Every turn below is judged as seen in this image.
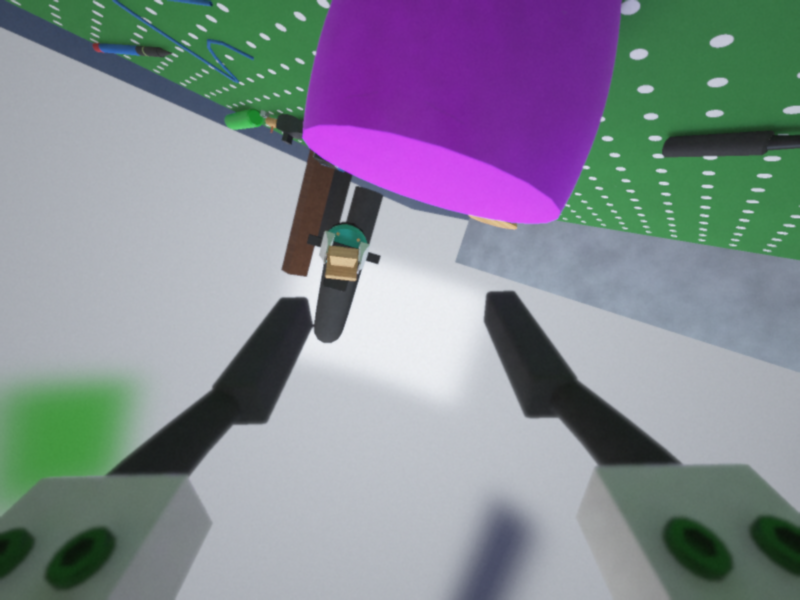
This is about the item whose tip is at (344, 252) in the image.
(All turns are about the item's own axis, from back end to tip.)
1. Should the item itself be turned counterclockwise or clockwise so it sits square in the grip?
clockwise
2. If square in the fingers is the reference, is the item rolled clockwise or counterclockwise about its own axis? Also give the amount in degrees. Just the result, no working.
9° counterclockwise
